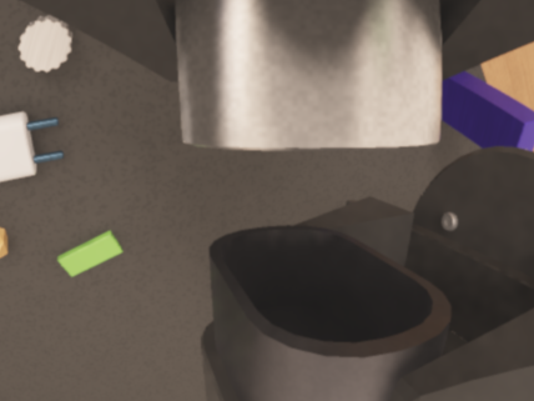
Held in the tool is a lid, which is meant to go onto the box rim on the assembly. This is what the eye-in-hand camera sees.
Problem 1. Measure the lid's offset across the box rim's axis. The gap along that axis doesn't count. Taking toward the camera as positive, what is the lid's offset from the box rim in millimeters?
-6.0 mm
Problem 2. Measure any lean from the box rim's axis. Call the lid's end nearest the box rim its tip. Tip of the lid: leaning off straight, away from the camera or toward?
Away
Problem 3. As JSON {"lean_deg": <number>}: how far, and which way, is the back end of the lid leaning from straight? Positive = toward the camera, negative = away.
{"lean_deg": 3}
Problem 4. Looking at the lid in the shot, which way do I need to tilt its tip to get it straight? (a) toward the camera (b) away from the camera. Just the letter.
a
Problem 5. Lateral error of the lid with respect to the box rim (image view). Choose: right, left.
Left
